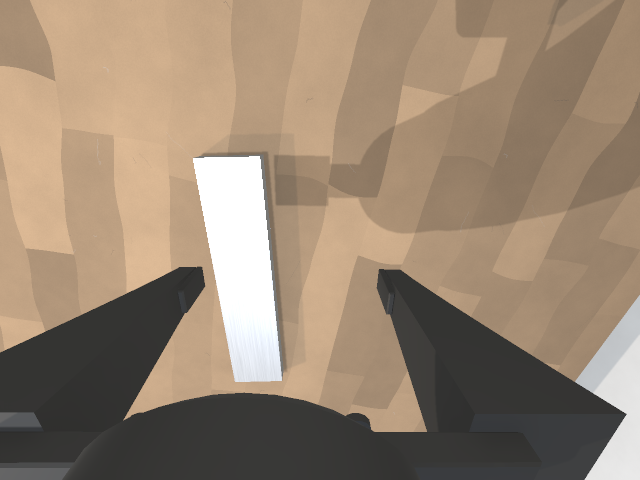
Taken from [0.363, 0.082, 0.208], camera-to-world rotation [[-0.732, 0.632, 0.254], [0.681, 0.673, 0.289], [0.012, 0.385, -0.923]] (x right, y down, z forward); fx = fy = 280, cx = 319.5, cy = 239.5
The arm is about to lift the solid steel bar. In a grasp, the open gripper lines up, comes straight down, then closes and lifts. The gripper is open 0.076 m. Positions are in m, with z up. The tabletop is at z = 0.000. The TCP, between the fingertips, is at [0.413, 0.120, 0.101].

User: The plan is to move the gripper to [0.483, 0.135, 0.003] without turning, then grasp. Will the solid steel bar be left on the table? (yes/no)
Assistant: no

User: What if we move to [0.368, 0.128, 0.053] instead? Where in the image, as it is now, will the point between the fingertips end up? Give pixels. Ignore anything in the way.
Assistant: [365, 196]

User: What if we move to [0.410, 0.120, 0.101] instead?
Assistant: [297, 272]
